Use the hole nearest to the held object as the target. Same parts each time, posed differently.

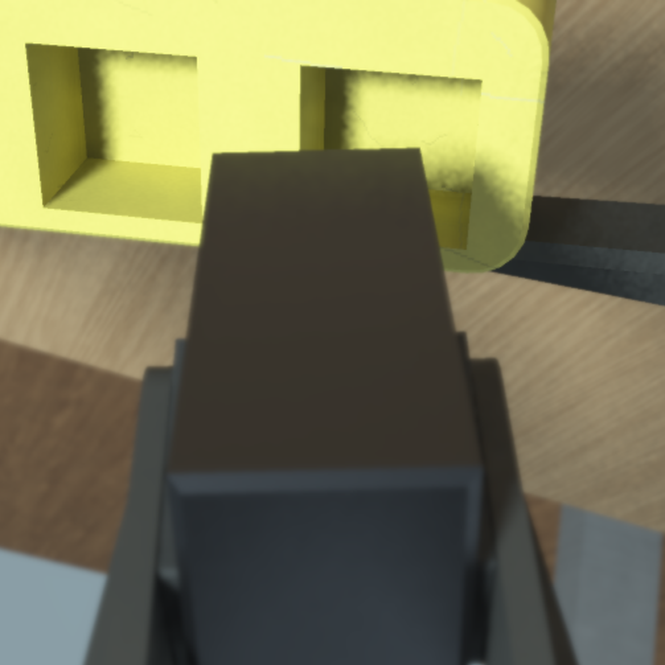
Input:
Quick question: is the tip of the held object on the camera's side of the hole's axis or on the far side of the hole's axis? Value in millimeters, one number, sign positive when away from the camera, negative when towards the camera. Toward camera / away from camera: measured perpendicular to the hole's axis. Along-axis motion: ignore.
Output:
2
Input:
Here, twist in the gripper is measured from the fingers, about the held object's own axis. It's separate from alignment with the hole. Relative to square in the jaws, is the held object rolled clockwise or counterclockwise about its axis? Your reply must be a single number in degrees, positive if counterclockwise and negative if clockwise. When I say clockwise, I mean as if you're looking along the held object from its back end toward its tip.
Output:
0.0
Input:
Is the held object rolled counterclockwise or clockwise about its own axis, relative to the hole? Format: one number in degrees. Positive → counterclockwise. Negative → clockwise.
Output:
2.4

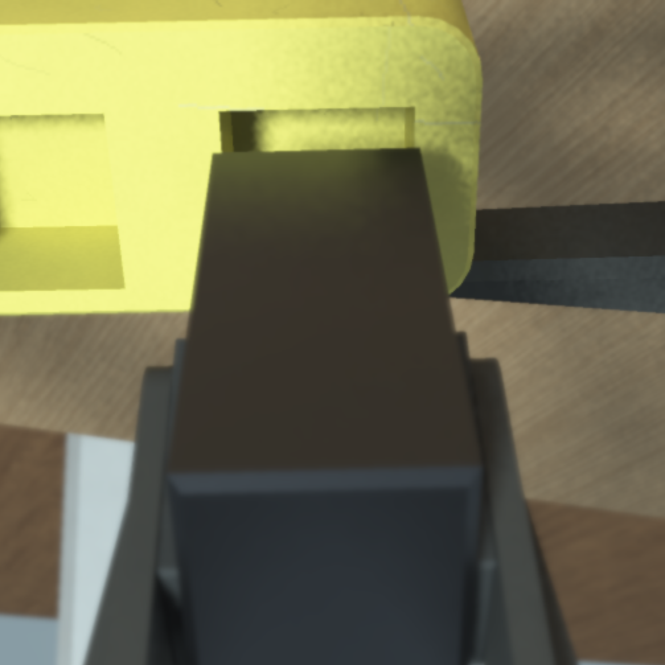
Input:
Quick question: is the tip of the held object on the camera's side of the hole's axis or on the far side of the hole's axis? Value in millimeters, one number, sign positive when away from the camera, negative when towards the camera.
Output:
0
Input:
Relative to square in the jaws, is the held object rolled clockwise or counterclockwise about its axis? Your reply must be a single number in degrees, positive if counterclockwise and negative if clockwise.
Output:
0.0
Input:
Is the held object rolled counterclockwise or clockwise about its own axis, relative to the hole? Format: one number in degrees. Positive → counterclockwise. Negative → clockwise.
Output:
0.0

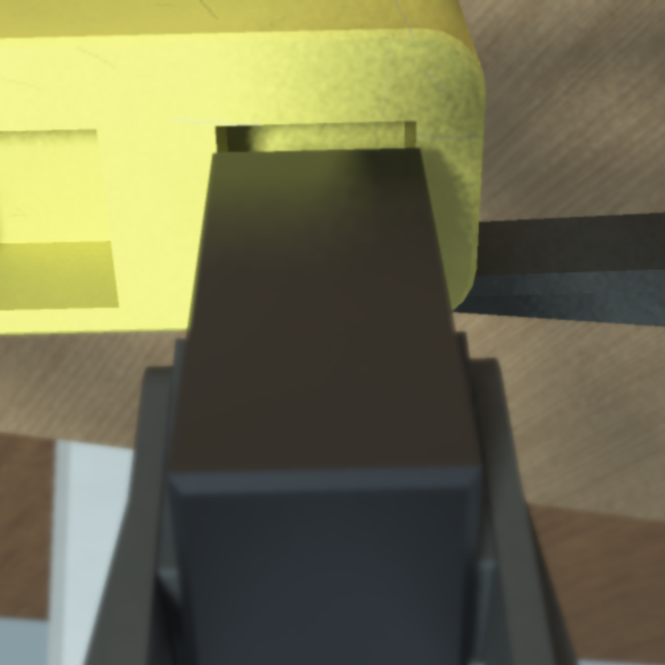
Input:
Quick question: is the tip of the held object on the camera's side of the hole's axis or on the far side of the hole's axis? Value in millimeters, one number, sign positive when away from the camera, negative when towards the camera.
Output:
0
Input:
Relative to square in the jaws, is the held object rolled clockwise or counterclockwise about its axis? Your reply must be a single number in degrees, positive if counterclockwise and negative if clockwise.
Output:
0.0
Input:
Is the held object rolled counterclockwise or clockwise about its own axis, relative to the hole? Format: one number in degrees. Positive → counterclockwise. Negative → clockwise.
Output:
0.0

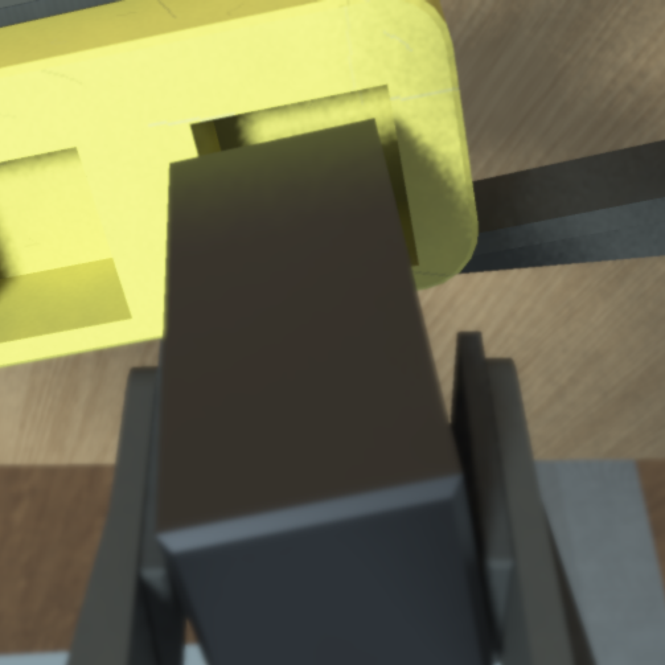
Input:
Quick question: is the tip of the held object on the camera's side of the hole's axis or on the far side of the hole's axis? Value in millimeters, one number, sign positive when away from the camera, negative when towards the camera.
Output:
0
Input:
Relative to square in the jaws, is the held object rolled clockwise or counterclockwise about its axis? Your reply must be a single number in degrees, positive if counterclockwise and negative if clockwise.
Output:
10.1
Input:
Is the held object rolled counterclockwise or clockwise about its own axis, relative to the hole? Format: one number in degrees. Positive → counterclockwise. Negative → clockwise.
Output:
0.1

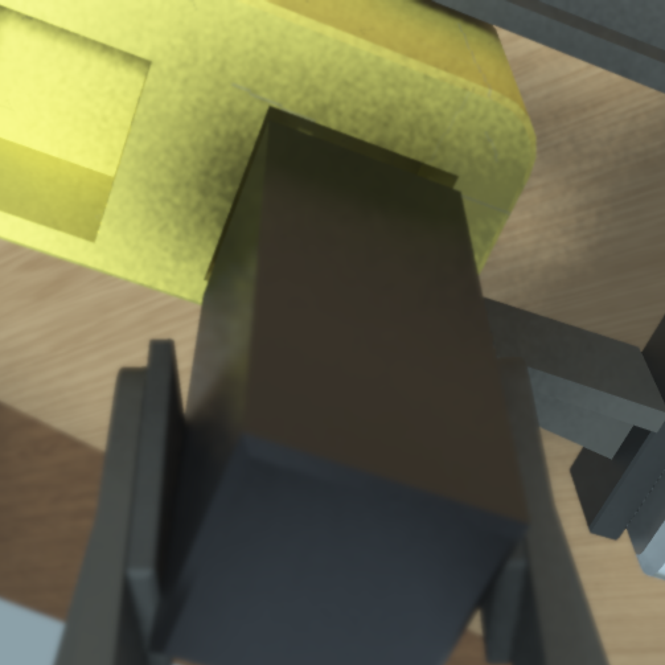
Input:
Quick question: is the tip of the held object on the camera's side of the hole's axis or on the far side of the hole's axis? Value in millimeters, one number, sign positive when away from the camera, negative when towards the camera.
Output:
0
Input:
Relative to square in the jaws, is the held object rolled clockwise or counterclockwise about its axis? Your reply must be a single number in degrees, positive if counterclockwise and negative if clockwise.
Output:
-22.6
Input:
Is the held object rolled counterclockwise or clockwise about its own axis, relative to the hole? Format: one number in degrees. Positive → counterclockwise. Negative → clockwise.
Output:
0.0

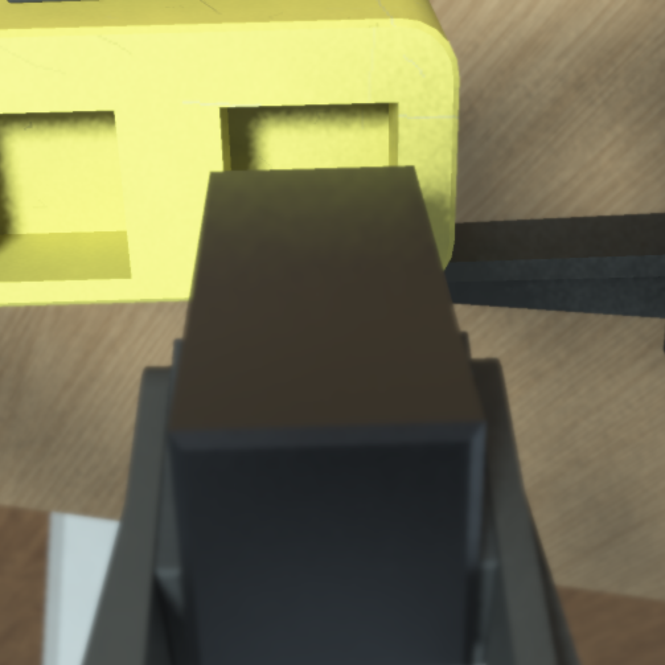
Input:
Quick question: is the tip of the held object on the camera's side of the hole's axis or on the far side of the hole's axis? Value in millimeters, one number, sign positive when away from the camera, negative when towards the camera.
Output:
0
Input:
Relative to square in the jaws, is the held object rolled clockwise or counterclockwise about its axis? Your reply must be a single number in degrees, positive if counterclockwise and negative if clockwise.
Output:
0.0
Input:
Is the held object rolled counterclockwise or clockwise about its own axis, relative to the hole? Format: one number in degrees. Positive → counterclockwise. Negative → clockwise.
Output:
0.0

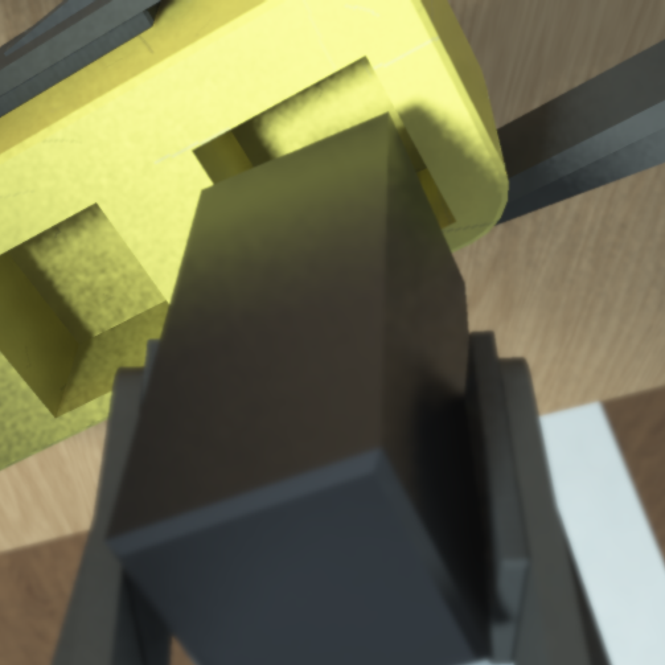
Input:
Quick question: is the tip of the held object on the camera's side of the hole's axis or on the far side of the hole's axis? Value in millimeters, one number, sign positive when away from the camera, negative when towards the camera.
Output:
2
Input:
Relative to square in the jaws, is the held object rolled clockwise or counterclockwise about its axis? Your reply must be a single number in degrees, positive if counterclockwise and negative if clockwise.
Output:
23.7
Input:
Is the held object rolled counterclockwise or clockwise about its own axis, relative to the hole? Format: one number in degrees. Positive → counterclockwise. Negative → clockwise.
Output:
-4.5

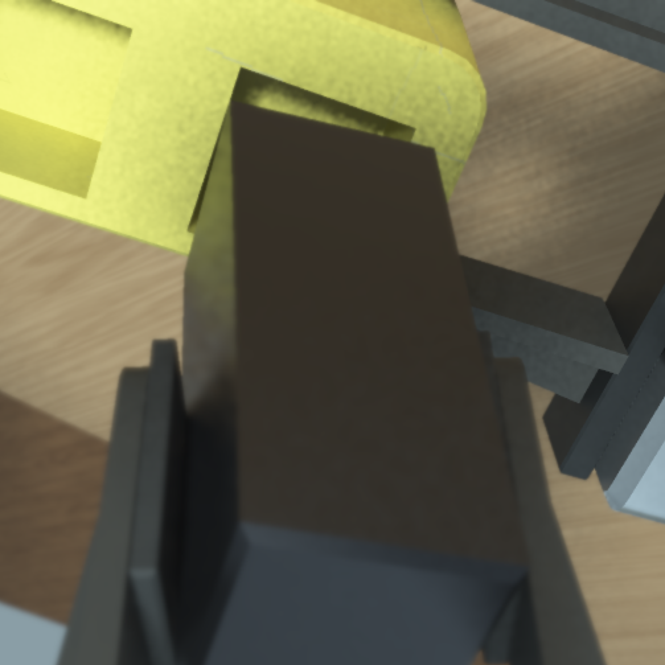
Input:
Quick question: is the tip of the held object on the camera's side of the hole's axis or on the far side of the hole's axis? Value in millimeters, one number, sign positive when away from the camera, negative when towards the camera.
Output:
-6
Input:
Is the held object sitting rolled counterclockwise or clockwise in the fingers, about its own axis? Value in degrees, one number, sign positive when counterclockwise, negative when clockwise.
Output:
-17.5
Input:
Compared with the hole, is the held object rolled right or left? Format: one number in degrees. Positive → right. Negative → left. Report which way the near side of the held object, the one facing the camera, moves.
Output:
-3.8
